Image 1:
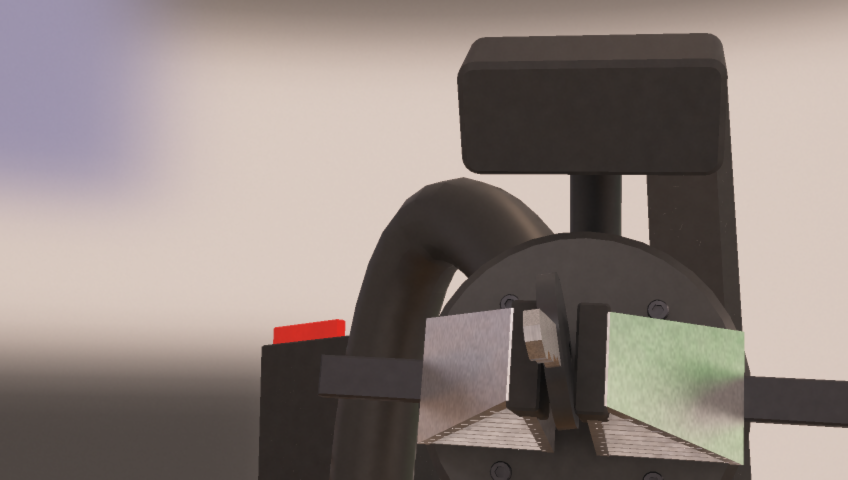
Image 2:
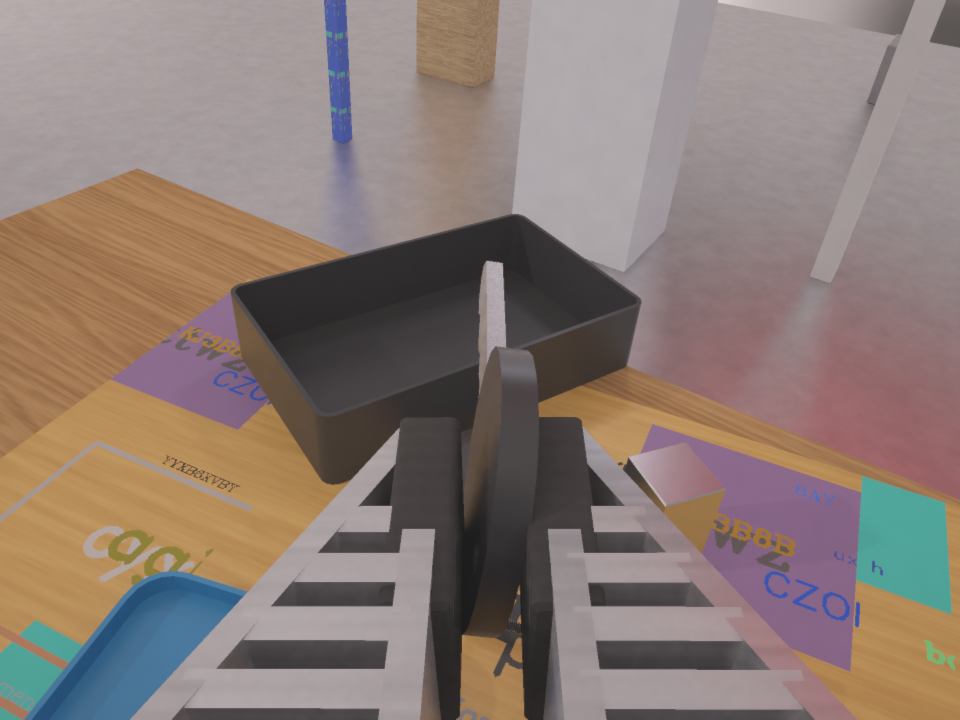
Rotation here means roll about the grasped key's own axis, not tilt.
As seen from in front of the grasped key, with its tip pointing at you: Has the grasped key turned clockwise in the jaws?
no
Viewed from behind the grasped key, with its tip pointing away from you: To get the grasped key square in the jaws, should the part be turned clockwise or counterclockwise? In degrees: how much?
10° counterclockwise
